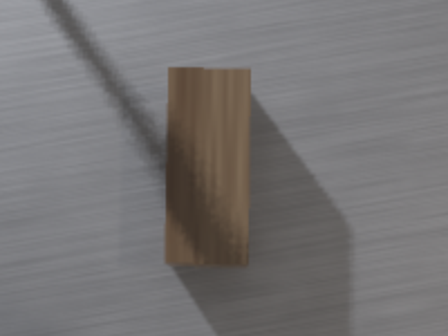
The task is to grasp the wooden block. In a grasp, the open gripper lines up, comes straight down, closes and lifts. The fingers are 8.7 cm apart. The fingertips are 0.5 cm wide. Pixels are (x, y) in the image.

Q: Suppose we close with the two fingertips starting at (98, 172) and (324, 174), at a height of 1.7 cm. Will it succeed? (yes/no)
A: yes
